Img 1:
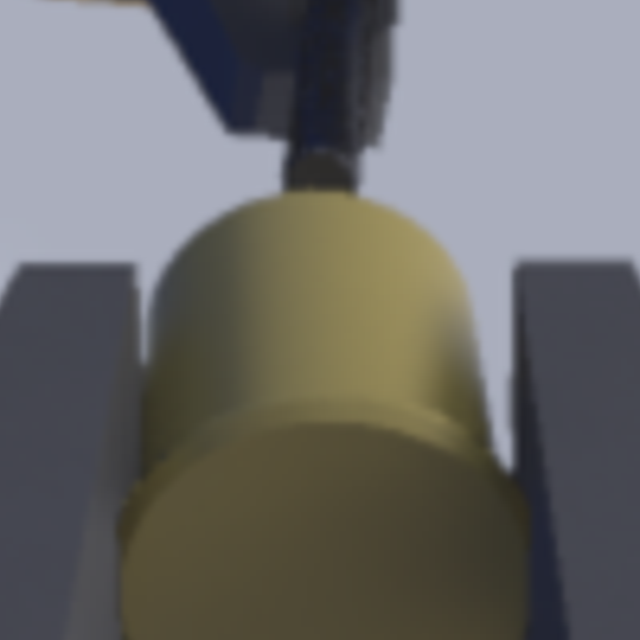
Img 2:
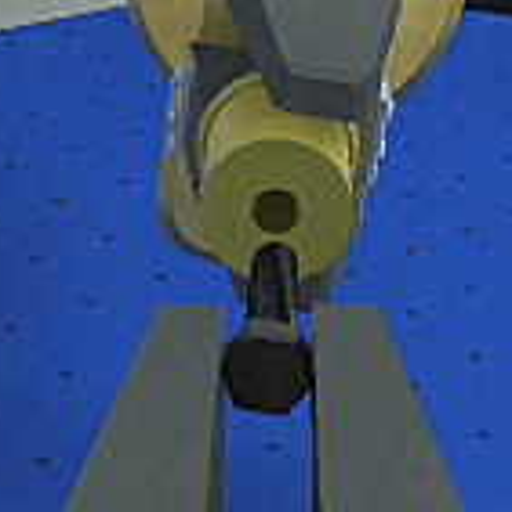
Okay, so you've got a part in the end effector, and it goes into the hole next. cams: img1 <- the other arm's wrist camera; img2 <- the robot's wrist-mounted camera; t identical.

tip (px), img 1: (319,186)
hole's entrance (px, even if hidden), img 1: (309,336)
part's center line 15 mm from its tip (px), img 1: (332,84)
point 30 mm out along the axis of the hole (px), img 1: (294,99)
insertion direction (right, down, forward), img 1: [0.02, 0.49, -0.87]
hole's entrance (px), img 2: (275,211)
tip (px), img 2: (274,261)
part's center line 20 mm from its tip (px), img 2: (270,323)
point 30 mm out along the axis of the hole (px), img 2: (272,316)
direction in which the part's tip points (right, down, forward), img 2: [0.02, -0.30, 0.95]
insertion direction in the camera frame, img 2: [0.02, -0.39, 0.92]
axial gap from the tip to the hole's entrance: 18.2 mm
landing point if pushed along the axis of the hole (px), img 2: (276,202)
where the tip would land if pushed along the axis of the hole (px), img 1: (331,338)
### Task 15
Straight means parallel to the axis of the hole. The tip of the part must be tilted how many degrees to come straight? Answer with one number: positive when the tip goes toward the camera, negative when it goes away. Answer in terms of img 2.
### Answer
+5.4°
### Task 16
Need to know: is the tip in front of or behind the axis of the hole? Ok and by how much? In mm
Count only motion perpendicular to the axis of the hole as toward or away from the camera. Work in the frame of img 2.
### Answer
1.2 mm in front
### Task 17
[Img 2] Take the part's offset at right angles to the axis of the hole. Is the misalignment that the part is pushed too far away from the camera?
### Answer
No
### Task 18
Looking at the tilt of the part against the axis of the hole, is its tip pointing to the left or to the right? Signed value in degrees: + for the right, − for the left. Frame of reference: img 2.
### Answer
+0.6
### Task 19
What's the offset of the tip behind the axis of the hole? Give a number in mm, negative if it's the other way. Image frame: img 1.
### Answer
+0.2
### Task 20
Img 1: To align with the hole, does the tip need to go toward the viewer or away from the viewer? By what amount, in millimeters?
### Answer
0.2 mm toward
